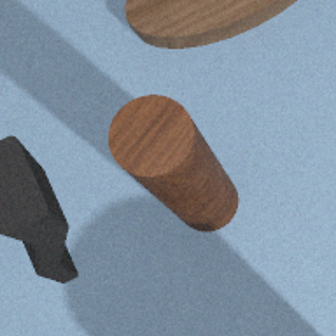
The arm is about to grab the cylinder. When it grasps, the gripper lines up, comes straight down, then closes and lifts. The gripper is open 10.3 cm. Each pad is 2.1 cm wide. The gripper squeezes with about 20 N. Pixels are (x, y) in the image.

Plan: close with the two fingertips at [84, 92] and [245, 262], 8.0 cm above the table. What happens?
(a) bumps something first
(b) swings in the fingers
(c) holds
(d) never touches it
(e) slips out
c
